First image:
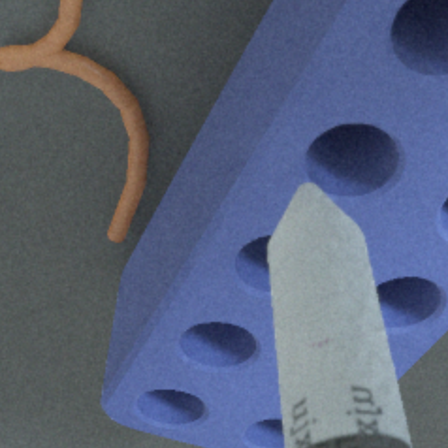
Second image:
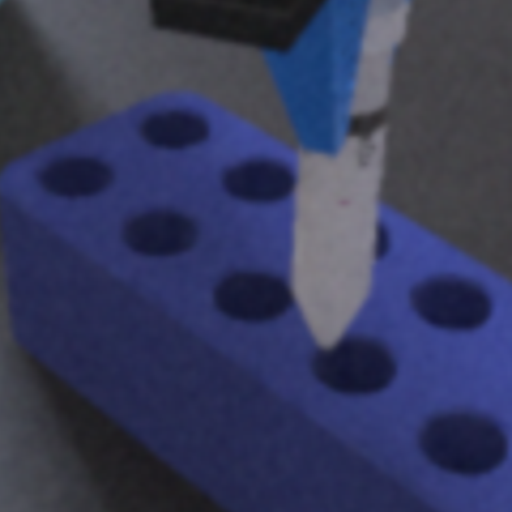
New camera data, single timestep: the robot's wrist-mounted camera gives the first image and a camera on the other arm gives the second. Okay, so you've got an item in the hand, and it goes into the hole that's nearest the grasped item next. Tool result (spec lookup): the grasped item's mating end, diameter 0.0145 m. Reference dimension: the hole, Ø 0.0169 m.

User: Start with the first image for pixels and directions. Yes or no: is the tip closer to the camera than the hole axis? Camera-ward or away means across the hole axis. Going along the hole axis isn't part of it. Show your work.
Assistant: The first image: tip at (308, 191), hole at (352, 165)
The second image: tip at (326, 341), hole at (354, 362)
Let g be the gap along the axis, d the offset away from the first image's camera, and s the offset to the right in the first image
s ≈ -8.0 mm
In the first image it looks 3.0 mm out along the axis: 0.64 g + 0.77 d + 0.04 s = 3.0
In the second image it looks 3.6 mm out along the axis: 0.76 g - 0.08 d + 0.65 s = 3.6
Solving: g = 11.1 mm, d = -4.9 mm
So: yes
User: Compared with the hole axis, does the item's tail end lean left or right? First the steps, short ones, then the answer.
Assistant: Tip at (308, 191)
30 mm back along its center line: (330, 337)
If it were straight, that would be at (320, 337)
The difference has a component of 9.5 px right
At about 7.61 px/mm, that's 9.5 / 7.61 = 1.2 mm
Its tail end leans asin(1.2 / 30) = 2° that way, so its tip points left
So: right
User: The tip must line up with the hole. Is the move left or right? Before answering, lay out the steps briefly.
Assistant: Tip at (308, 191), hole at (352, 165)
Gap along the axis ≈ 11.0 mm
Pushed straight in, it lands at (304, 149)
Its miss has a component of 45.8 px left
Scale that way ≈ 5.73 px/mm
Offset = 45.8 / 5.73 = 8.0 mm
So: right
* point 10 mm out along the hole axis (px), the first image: (358, 202)
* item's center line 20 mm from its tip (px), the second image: (333, 255)
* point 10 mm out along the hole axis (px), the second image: (357, 323)
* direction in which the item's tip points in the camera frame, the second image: [-0.01, 0.73, 0.68]
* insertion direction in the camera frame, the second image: [0.01, 0.71, 0.71]
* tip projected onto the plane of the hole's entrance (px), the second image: (323, 384)
